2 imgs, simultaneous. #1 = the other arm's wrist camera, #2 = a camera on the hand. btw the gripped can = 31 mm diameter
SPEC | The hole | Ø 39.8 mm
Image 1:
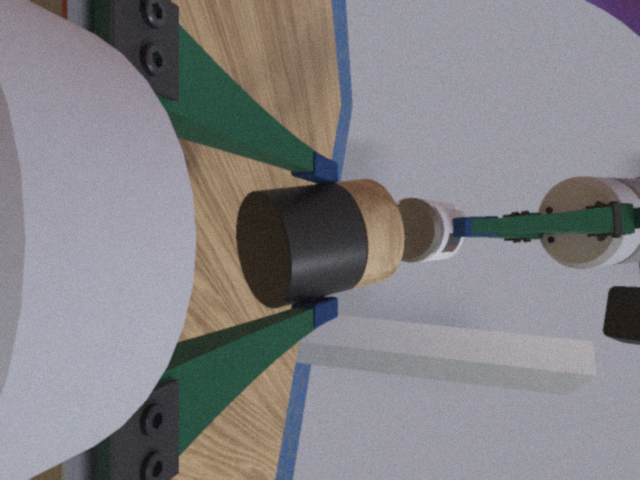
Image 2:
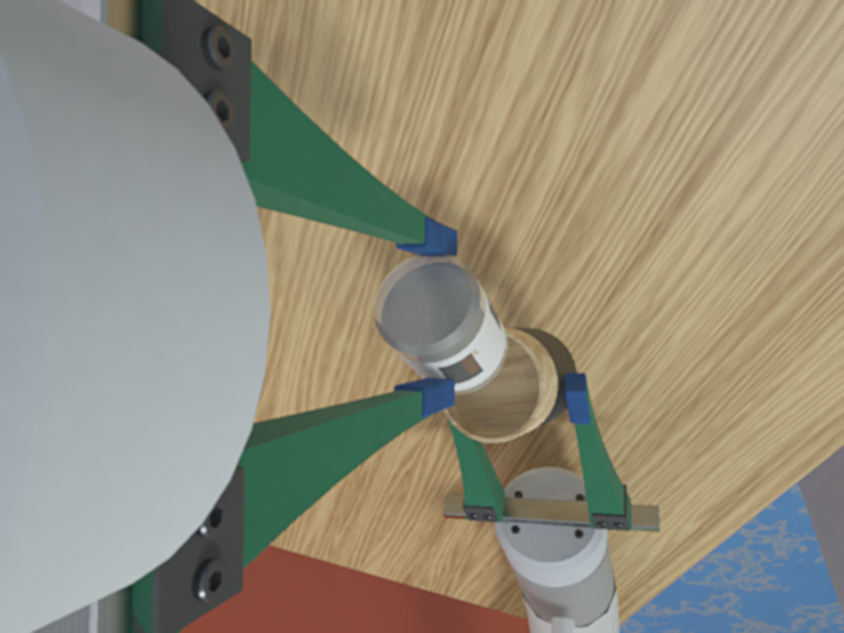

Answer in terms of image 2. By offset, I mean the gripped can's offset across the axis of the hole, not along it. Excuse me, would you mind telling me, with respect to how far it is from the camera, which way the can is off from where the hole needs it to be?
Too near the camera
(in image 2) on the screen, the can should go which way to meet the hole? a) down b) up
a
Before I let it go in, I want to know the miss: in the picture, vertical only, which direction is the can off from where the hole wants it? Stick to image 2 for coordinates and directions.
Up
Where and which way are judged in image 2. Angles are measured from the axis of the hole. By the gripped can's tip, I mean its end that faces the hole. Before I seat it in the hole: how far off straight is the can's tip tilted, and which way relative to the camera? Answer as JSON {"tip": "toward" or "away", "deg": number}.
{"tip": "away", "deg": 11}
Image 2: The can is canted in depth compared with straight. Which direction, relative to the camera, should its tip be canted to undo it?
Toward the camera
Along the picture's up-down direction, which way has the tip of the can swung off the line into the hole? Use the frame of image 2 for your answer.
Downward
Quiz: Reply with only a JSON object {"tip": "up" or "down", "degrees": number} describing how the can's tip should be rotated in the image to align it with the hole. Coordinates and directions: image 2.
{"tip": "up", "degrees": 20}
